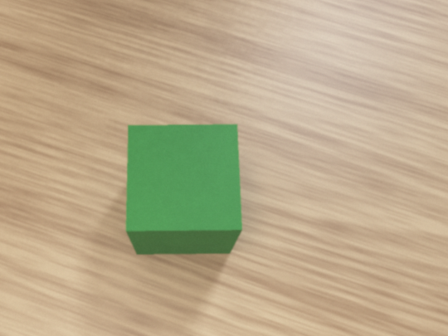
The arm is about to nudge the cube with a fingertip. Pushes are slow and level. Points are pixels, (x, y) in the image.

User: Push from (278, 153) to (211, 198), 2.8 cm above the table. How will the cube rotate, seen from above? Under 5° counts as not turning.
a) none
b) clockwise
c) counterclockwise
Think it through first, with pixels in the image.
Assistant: In the image, it goes mostly left.
The center of mass is at (183, 194). Projected to the push's height, it's at (183, 188).
The push's line passes below the center of mass.
Pushing left, below the center of mass, turns it clockwise.
Answer: b
